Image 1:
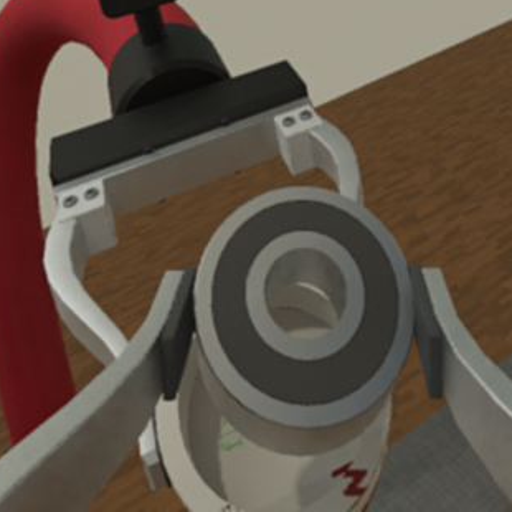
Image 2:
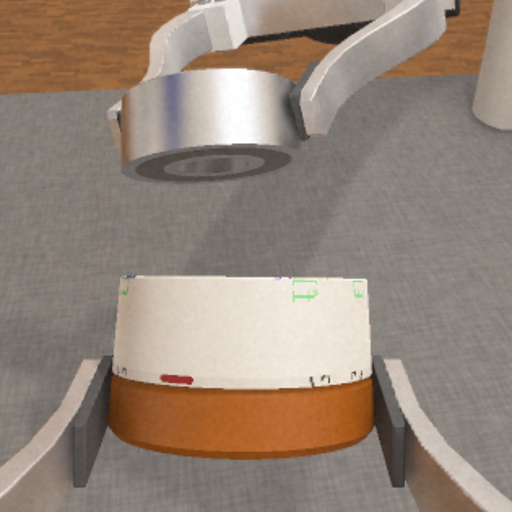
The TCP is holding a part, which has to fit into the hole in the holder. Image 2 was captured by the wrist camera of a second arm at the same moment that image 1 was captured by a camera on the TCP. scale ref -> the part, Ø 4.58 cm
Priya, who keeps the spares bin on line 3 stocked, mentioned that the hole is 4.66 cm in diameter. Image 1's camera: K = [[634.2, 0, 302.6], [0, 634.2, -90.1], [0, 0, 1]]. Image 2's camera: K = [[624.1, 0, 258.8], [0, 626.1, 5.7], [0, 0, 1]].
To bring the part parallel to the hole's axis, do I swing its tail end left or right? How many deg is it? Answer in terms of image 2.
right, 5.4°
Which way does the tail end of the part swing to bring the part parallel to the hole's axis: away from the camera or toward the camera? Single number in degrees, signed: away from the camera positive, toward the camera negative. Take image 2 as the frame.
-2.1
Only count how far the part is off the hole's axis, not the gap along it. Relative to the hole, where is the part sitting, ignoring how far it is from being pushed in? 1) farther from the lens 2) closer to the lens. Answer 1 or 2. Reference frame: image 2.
2
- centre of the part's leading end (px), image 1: (299, 324)
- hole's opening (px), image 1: (274, 384)
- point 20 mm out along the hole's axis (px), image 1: (269, 354)
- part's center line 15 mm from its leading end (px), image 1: (304, 295)
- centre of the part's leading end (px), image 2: (214, 166)
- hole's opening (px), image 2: (244, 277)
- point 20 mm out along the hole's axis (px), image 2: (245, 189)
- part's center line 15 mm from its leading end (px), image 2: (211, 107)
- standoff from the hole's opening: 25.3 mm
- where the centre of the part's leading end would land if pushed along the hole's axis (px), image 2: (210, 277)
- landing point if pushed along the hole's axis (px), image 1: (302, 364)
